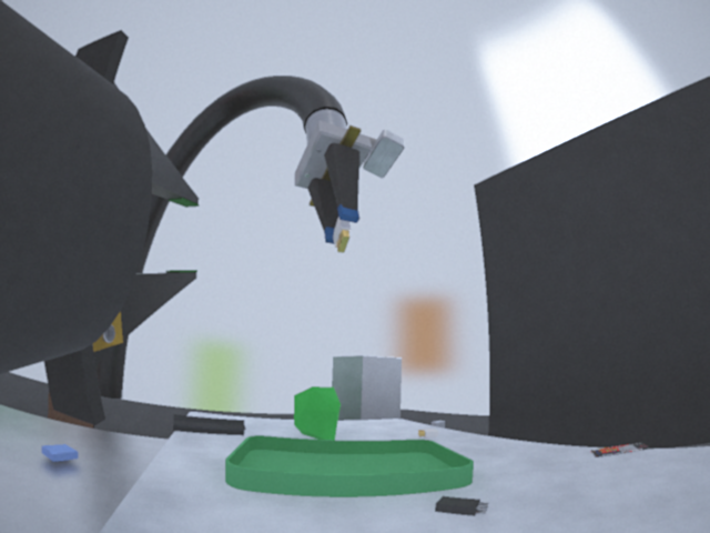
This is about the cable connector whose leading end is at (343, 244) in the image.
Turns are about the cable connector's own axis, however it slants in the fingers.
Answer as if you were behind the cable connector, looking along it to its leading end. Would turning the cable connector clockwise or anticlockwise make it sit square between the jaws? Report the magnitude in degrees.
10 degrees anticlockwise
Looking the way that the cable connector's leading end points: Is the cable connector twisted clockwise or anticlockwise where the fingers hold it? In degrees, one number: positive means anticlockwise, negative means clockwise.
-10
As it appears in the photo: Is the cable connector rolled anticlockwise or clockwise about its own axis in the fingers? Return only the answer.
Anticlockwise
